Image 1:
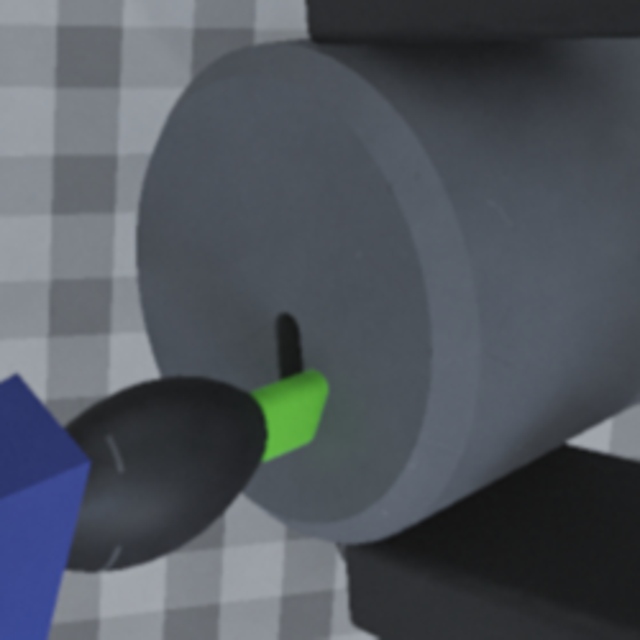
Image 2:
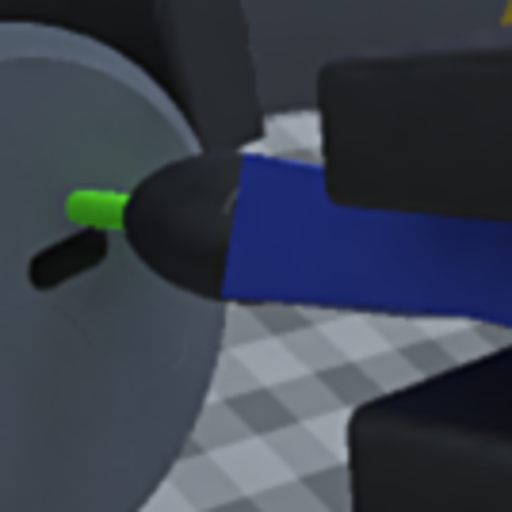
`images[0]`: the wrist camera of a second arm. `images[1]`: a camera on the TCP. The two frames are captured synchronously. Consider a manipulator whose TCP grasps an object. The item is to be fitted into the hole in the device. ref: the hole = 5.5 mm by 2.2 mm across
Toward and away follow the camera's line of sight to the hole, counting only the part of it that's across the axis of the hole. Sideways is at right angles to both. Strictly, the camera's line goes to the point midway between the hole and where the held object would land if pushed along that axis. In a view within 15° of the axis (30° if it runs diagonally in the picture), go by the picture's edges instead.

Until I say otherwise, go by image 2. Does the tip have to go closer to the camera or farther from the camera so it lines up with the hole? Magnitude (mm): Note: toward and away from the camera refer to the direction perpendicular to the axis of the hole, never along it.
1.5 mm closer
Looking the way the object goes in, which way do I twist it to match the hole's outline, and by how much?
Counterclockwise, 29°
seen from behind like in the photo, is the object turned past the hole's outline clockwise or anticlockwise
clockwise
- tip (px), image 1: (311, 405)
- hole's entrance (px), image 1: (289, 357)
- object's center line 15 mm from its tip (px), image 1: (101, 489)
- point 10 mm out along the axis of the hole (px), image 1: (157, 404)
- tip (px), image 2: (101, 210)
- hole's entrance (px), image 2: (69, 258)
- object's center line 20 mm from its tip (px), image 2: (342, 240)
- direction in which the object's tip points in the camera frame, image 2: [-0.75, 0.02, 0.66]
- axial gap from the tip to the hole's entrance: 0.2 mm
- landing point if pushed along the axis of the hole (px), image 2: (99, 210)
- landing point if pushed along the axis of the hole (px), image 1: (312, 404)
